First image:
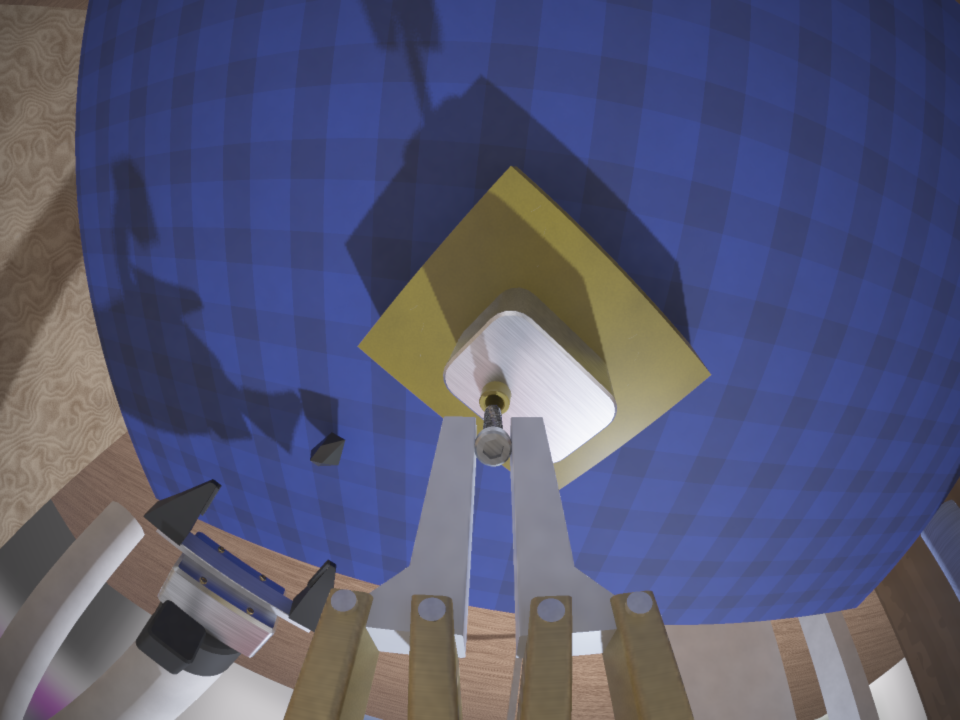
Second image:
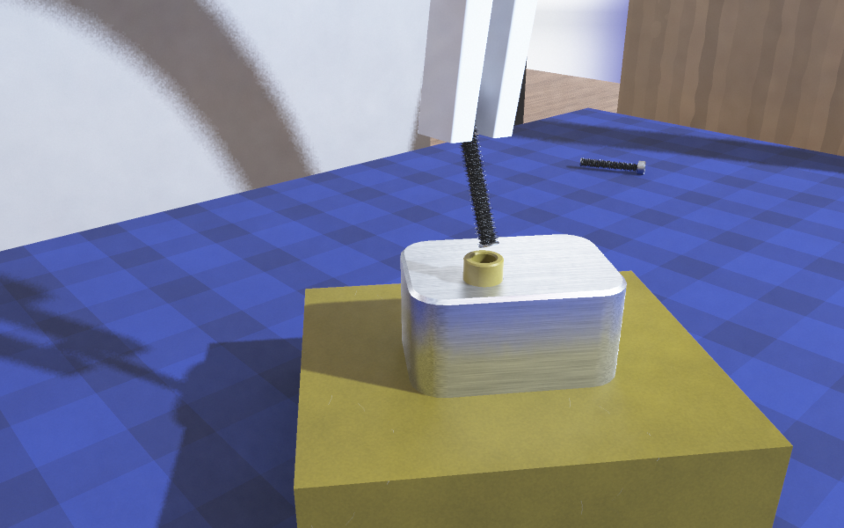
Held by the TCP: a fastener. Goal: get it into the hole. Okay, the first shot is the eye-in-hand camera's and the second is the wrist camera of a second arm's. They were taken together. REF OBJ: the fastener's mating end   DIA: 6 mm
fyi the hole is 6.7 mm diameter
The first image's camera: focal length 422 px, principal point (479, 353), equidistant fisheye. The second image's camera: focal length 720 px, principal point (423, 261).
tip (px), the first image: (492, 413)
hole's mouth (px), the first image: (494, 403)
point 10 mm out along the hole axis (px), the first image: (490, 419)
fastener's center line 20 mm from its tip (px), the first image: (493, 426)
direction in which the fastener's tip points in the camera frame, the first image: [0.03, -0.07, 1.00]
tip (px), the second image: (488, 245)
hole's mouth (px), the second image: (483, 257)
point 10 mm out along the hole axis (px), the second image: (484, 222)
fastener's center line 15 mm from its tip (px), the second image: (478, 190)
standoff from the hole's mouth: 4 mm
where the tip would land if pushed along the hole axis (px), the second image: (488, 258)
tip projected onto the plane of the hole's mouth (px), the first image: (494, 407)

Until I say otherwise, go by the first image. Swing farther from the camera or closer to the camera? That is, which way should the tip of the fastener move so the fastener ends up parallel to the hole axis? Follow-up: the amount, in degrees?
22° closer

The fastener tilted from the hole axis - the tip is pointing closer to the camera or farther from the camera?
farther

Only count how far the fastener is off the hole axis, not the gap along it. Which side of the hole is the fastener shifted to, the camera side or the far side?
The far side, 2 mm.

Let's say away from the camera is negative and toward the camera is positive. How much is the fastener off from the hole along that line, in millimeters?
-2 mm

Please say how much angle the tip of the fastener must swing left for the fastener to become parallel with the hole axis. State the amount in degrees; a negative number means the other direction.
-3

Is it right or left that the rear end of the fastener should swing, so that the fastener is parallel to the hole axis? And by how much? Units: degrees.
3° left

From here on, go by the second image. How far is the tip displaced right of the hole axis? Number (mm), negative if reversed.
1

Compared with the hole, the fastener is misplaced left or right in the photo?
Right
